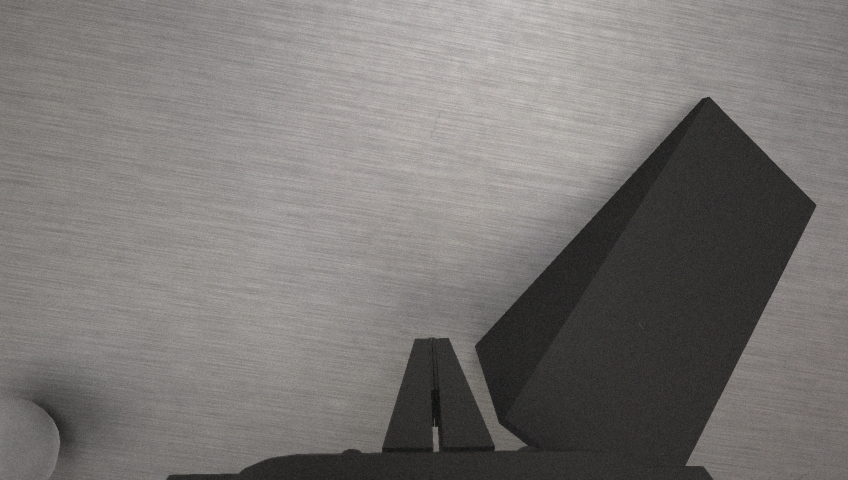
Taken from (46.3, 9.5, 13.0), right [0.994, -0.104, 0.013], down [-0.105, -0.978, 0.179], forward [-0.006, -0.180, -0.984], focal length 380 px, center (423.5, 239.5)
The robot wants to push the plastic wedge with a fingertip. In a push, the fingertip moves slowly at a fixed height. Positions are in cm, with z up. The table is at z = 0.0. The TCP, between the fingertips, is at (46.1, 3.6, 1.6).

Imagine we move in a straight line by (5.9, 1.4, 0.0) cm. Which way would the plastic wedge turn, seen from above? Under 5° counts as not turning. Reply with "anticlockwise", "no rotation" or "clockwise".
no rotation

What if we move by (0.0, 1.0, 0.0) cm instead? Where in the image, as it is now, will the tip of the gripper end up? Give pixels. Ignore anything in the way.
(428, 325)

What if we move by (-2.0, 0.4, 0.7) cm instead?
(365, 358)

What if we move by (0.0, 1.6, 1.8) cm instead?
(428, 333)
